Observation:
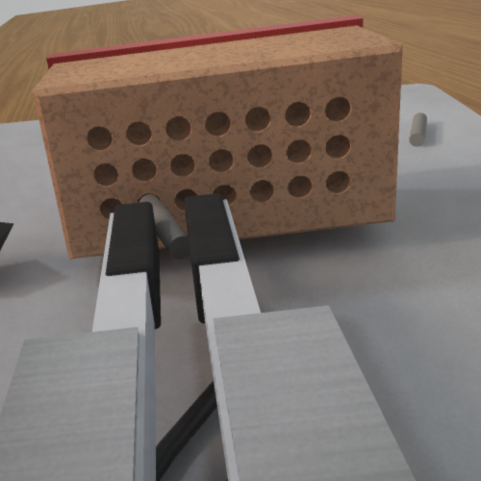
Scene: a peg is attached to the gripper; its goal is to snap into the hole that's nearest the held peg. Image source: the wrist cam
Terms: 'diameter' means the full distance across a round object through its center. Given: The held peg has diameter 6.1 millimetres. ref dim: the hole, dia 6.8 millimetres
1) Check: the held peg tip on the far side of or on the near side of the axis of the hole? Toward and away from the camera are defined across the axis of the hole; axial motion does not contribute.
near side
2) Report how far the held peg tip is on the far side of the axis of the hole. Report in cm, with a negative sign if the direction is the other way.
-0.07
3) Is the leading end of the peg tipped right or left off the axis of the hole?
left
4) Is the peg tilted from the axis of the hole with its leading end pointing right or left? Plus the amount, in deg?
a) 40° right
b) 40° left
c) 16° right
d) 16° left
d
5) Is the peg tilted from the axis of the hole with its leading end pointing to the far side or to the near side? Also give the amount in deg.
4° to the far side
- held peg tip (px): [148, 204]
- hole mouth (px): [149, 205]
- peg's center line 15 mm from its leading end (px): [164, 225]
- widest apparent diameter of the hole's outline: 24 px
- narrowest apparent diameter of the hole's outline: 21 px
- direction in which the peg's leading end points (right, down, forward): [-0.29, -0.30, 0.91]
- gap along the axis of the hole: 0.10 cm
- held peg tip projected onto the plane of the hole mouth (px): [148, 202]
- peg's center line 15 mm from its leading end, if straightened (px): [148, 229]
